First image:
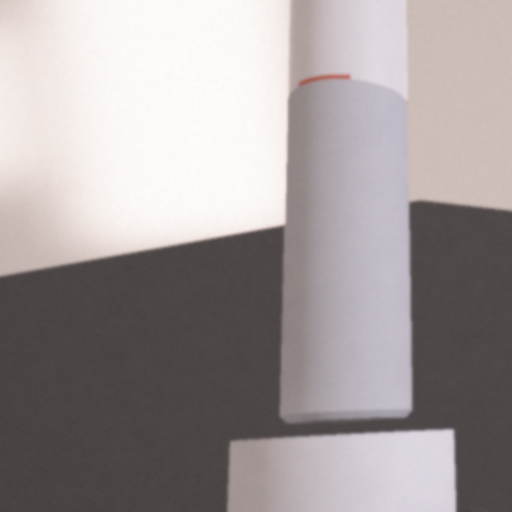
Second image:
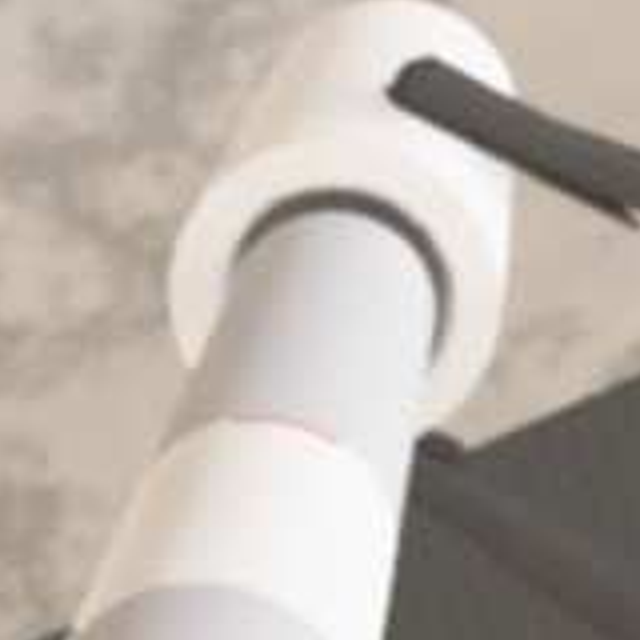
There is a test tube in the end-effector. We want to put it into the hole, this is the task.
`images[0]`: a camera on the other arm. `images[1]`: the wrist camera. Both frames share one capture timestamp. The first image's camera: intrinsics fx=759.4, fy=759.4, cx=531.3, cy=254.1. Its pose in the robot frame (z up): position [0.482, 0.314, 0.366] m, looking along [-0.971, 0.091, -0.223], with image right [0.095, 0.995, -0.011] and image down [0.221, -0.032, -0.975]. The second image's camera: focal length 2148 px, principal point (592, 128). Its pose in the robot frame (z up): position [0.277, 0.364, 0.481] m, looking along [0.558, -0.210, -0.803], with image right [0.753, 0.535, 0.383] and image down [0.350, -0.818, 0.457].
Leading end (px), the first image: (347, 420)
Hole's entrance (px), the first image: (345, 435)
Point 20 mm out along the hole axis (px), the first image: (346, 300)
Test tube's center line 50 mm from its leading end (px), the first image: (348, 104)
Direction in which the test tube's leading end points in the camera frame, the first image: [0.05, 0.97, -0.23]
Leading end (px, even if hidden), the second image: (334, 305)
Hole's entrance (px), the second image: (335, 299)
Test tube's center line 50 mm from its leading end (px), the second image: (260, 542)
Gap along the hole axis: 2 mm
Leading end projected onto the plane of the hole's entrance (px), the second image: (336, 297)
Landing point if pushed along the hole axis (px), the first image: (347, 435)
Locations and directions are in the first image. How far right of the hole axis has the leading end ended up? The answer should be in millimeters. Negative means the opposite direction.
0
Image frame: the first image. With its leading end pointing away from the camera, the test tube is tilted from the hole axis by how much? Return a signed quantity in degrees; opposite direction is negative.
0
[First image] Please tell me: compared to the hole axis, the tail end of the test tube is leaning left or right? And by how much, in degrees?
0 degrees
